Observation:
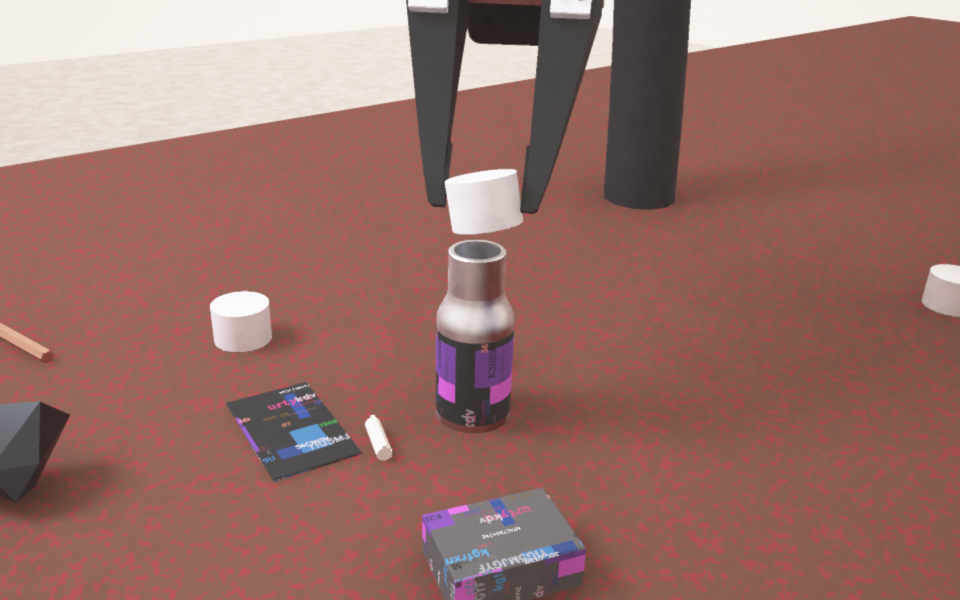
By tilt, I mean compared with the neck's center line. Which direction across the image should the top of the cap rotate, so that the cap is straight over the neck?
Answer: Right
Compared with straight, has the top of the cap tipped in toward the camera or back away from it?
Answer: It has tipped 10 degrees back away from the camera.
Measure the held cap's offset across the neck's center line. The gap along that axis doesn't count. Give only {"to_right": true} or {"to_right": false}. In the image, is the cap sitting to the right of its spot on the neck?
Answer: {"to_right": true}
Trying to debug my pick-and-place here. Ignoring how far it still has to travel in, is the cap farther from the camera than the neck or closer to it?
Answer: Closer
